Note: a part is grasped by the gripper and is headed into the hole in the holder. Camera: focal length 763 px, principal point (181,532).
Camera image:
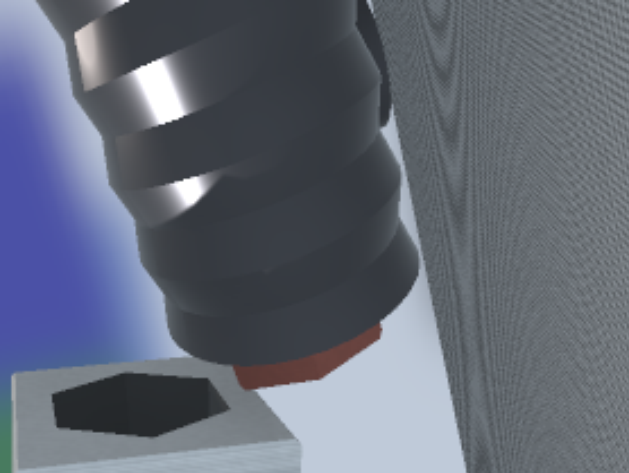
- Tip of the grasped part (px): (304,351)
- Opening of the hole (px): (137,401)
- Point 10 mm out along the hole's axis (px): (130,283)
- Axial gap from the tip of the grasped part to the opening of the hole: 0.003 m
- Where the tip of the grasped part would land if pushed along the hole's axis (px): (302,384)

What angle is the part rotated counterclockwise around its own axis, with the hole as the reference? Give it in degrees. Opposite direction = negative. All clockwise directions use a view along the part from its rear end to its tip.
-8

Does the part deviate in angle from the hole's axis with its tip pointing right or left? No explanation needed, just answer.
Right

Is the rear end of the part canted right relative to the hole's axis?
No

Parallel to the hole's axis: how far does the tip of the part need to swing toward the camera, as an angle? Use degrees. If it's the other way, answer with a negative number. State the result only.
4

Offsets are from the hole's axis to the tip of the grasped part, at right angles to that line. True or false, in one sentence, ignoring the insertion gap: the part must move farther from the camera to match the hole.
False, it must not move farther from the camera.

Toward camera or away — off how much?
4 mm away from the camera.
